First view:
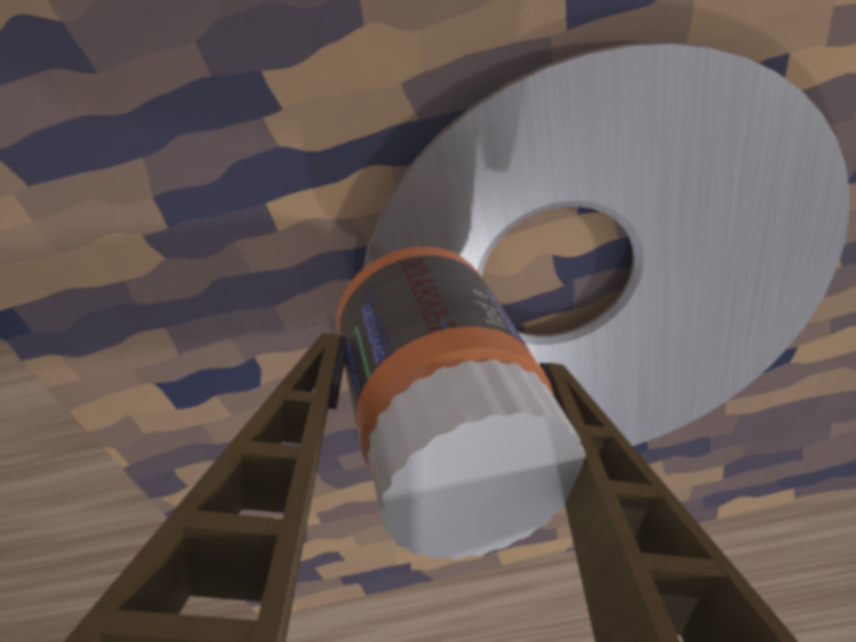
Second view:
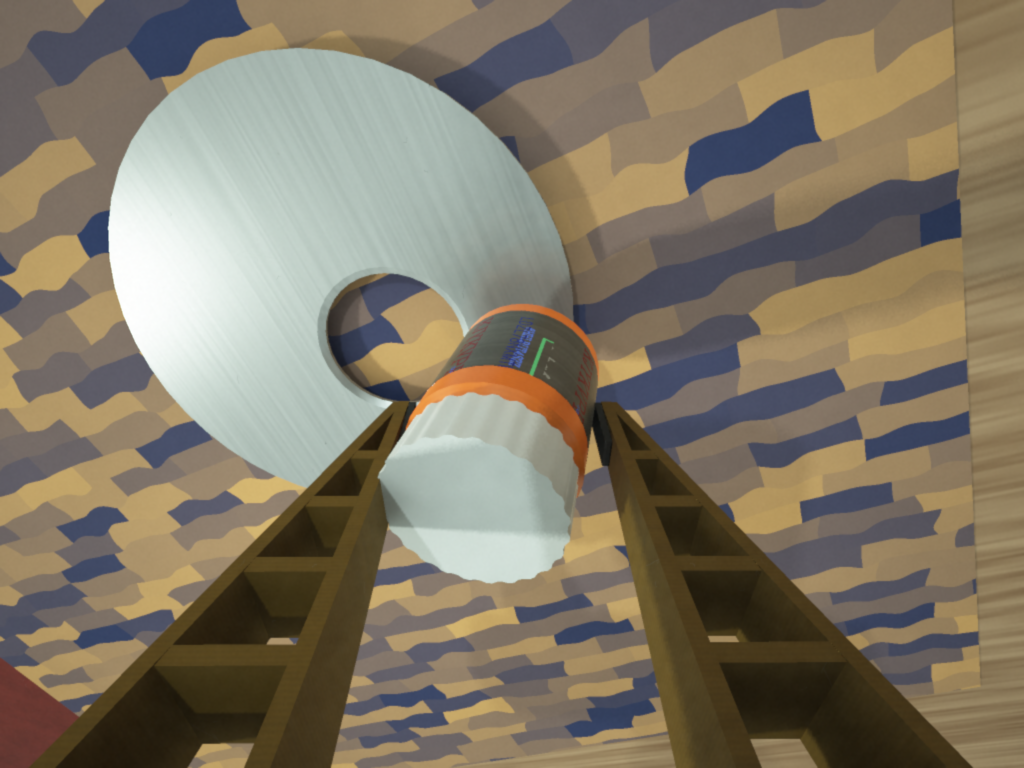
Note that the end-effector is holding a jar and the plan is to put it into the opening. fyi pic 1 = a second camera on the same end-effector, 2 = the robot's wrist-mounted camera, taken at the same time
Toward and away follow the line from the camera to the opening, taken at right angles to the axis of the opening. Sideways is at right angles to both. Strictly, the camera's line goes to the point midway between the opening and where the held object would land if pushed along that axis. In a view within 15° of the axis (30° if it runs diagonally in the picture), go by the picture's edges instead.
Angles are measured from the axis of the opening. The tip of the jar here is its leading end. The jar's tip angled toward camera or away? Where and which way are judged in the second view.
toward

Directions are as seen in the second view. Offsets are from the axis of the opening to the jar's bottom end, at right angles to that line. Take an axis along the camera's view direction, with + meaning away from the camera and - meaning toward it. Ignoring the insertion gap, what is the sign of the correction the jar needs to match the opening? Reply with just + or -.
+

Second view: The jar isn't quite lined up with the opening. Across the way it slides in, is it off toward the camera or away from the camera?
toward

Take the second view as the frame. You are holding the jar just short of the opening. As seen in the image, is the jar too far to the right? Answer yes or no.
Yes

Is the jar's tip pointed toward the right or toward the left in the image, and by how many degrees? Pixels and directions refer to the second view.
Toward the right, 6°
